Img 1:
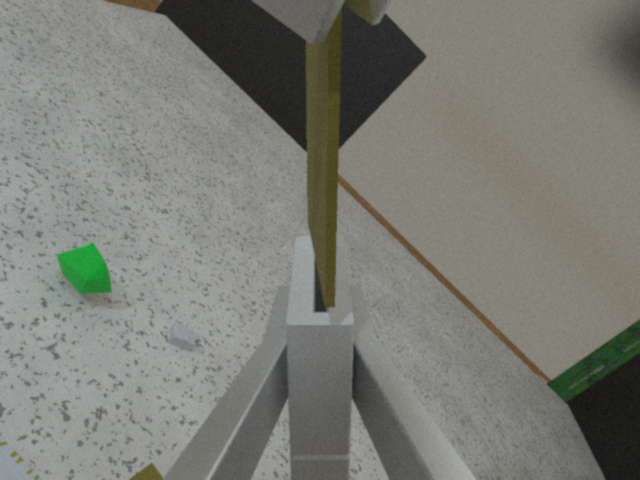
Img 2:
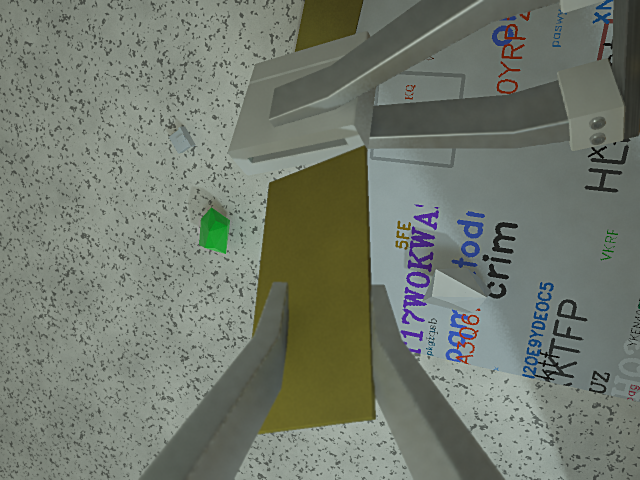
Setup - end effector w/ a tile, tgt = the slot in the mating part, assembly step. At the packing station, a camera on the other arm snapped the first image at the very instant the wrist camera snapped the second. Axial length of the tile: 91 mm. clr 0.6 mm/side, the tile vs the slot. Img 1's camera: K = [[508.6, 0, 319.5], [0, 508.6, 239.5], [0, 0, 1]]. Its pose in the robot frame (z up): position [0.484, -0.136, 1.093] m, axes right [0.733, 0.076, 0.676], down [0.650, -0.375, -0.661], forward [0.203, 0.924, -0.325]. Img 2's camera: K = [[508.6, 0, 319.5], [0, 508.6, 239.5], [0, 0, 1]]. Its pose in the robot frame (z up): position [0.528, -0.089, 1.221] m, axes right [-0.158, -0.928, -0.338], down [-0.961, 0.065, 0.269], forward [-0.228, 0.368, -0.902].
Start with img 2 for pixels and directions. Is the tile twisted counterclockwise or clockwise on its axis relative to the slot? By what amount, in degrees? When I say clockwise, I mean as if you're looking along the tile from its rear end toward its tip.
Counterclockwise, 7 deg
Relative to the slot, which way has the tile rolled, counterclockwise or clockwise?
Counterclockwise
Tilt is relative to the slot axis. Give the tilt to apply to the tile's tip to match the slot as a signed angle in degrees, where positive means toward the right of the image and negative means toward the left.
+6°
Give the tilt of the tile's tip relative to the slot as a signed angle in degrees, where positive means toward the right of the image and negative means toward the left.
-6°
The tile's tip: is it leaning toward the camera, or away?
away
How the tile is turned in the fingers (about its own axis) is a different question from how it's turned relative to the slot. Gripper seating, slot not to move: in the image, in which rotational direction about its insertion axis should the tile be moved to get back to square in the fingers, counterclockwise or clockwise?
Clockwise
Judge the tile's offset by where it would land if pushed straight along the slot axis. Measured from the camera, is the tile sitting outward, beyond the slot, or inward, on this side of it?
Inward
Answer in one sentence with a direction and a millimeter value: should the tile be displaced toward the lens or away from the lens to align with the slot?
It should be displaced 5.4 mm away from the lens.
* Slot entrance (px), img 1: [319, 272]
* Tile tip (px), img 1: [319, 258]
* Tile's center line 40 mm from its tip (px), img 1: [320, 93]
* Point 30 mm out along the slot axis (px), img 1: [319, 163]
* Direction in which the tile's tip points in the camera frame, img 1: [0.00, 0.87, 0.49]
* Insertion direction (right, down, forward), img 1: [0.00, 0.93, 0.37]
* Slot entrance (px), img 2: [295, 152]
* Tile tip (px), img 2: [315, 166]
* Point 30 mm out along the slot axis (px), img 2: [280, 218]
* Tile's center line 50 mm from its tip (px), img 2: [310, 288]
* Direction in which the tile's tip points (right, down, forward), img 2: [0.03, -0.83, 0.56]
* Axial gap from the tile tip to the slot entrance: 0.86 cm
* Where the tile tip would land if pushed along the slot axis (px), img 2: [319, 147]
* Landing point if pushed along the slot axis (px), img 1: [319, 289]
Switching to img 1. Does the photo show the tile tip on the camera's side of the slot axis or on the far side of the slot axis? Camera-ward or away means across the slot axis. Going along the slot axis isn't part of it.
Camera's side
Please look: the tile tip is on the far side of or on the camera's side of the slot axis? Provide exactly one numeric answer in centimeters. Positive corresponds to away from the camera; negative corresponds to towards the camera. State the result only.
-0.99
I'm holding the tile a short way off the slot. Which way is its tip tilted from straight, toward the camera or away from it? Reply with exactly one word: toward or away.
away
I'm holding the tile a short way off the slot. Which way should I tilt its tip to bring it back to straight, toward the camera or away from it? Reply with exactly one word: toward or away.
toward
